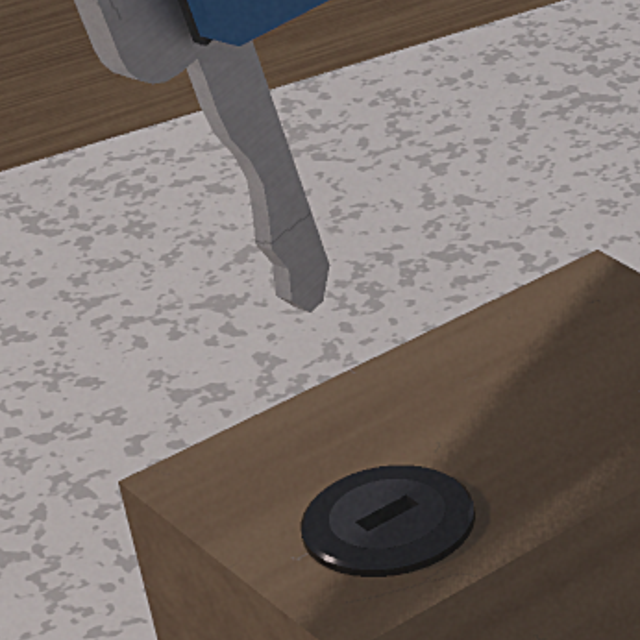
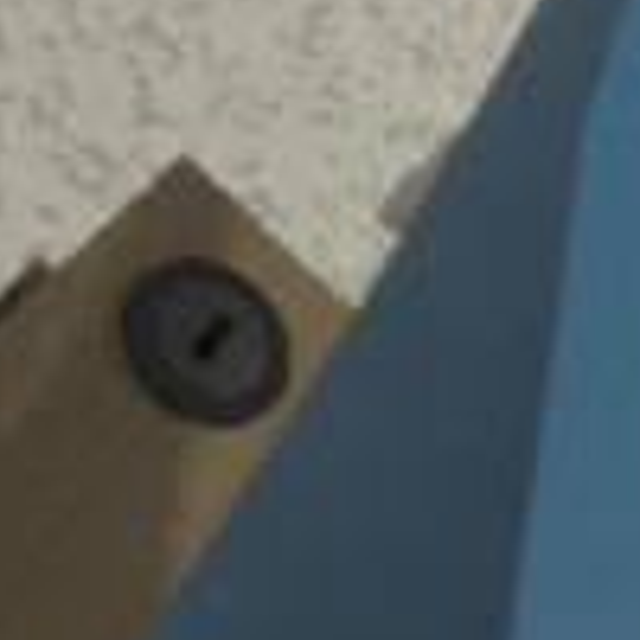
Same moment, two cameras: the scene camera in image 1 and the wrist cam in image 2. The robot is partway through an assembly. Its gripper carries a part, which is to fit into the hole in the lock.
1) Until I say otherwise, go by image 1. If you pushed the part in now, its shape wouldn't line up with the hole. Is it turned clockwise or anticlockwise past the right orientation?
It's turned anticlockwise past it.

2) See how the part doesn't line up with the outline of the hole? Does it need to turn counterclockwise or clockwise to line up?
clockwise

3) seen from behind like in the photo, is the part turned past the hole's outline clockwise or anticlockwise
anticlockwise

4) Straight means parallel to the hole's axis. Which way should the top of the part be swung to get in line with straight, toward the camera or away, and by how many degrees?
Away from the camera, 7°

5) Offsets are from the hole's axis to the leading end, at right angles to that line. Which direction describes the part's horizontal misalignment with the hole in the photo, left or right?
Left

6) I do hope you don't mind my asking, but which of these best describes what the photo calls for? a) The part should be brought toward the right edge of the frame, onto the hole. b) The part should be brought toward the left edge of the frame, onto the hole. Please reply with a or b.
a

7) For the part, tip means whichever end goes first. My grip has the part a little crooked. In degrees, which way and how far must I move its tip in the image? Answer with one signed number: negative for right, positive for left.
7°

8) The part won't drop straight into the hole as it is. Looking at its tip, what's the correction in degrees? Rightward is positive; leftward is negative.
-7°

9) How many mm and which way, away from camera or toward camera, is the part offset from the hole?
0.7 mm toward the camera.
